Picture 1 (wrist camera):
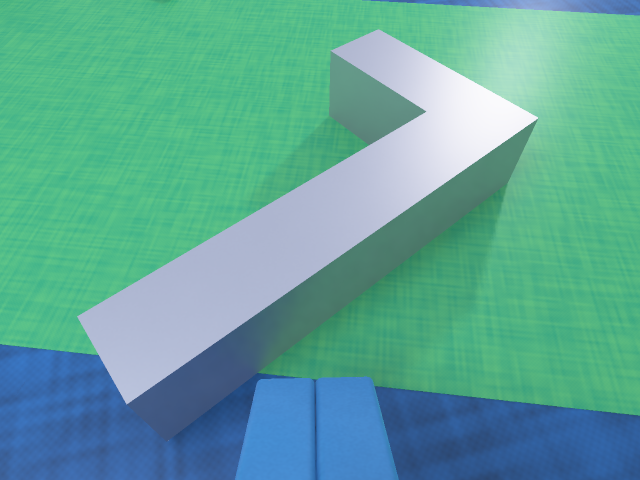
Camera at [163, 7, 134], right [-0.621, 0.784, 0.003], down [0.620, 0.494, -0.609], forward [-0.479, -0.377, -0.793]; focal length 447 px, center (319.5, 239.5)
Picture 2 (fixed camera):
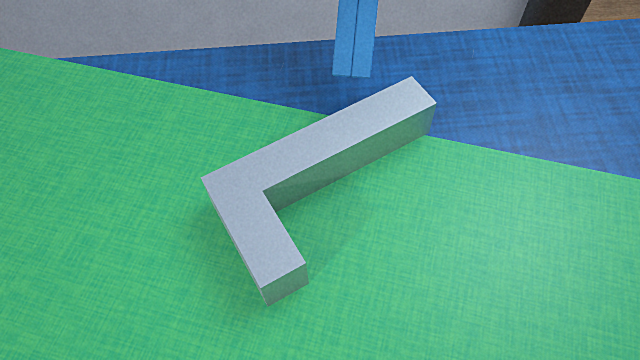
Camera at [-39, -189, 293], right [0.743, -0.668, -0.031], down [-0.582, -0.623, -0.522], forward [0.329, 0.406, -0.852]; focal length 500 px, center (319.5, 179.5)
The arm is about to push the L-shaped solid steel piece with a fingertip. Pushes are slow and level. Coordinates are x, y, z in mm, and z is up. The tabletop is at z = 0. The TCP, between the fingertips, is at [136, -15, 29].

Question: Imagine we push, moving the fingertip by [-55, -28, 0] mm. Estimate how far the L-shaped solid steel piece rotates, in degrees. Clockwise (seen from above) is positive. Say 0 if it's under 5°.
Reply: 15
